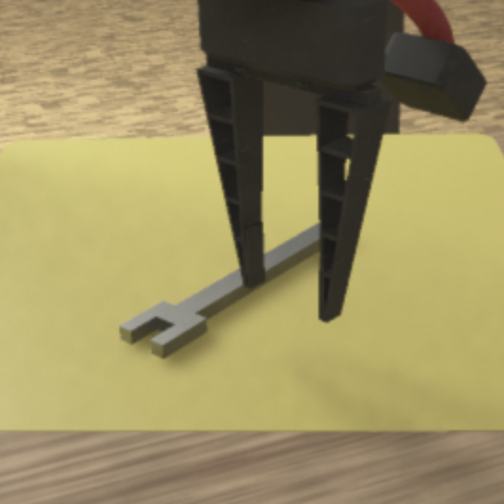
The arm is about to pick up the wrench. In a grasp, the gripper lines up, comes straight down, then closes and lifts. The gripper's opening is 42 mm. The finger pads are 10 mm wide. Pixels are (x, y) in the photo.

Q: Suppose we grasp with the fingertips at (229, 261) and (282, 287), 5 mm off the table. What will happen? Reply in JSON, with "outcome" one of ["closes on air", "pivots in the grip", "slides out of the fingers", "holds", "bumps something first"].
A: {"outcome": "holds"}
